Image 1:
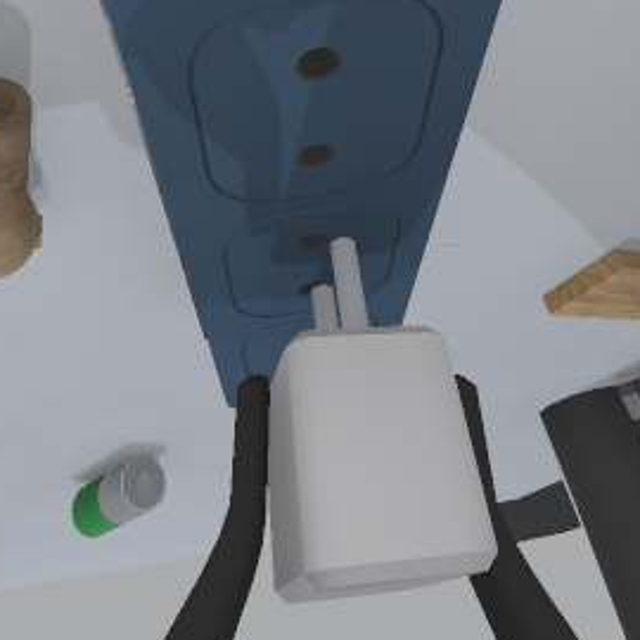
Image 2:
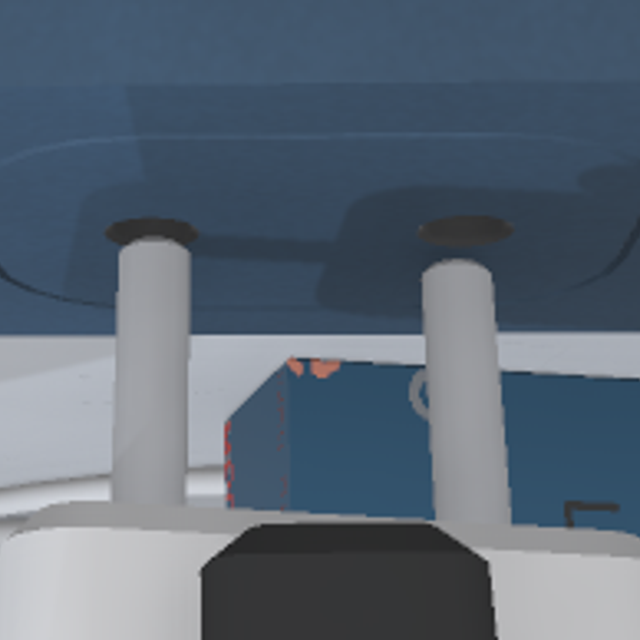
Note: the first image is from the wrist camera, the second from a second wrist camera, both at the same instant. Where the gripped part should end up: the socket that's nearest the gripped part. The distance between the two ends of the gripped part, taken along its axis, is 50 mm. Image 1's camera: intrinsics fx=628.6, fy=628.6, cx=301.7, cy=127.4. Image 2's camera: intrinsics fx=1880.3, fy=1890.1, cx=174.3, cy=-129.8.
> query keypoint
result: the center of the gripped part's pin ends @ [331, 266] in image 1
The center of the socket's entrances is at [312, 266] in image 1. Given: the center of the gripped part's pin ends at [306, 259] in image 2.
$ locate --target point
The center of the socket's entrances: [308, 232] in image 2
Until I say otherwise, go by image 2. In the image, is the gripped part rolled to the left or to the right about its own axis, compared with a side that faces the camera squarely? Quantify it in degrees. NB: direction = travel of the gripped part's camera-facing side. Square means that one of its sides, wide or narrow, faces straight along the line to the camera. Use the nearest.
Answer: right, 12°
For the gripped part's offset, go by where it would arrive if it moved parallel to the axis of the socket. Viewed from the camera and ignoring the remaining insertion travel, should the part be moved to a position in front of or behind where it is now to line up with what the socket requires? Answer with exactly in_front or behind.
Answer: in_front
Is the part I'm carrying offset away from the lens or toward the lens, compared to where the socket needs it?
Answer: It's offset away from the lens.
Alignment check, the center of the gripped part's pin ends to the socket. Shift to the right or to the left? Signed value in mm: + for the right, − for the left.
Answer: 0.1
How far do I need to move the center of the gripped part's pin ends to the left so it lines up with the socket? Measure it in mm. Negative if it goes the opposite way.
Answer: -0.1
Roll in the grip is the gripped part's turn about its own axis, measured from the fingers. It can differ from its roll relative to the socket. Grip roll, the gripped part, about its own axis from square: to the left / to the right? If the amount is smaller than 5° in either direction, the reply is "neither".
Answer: right
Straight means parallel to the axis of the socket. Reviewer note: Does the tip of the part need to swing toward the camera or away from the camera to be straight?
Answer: The tip needs to swing 5° toward the camera.
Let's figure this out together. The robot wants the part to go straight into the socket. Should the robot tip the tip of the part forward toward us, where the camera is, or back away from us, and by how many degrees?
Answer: Forward toward us, 5 degrees.
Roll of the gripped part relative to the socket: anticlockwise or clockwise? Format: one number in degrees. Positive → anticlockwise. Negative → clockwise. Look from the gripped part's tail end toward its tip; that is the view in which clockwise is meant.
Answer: -9
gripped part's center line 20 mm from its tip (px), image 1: [346, 373]
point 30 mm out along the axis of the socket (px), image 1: [350, 434]
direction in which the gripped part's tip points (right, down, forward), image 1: [-0.10, -0.77, 0.63]
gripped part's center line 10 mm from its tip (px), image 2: [310, 419]
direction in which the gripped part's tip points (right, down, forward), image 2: [0.02, -0.83, 0.56]
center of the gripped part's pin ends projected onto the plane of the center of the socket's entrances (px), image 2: [306, 250]
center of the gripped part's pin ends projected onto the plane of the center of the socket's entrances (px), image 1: [330, 263]
